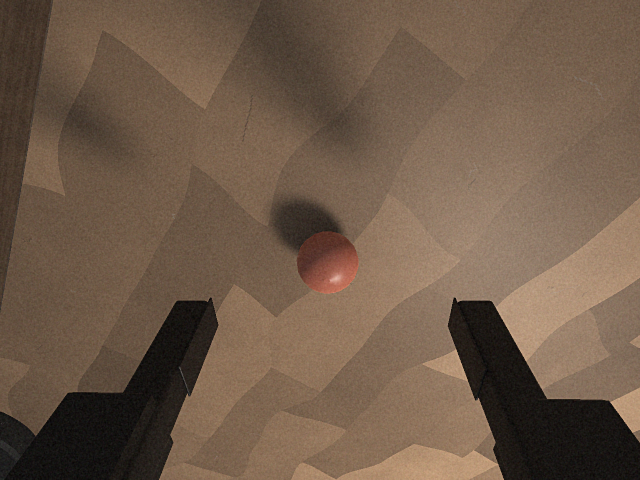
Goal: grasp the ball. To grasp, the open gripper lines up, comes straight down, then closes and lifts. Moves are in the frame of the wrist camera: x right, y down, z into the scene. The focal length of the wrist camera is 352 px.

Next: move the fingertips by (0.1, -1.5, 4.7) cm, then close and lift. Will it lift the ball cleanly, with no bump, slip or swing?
Yes

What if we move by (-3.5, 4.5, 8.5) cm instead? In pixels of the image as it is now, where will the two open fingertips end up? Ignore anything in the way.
(200, 355) and (342, 356)

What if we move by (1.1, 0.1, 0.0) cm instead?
(243, 313) and (479, 314)

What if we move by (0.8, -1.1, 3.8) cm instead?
(253, 272) and (436, 272)
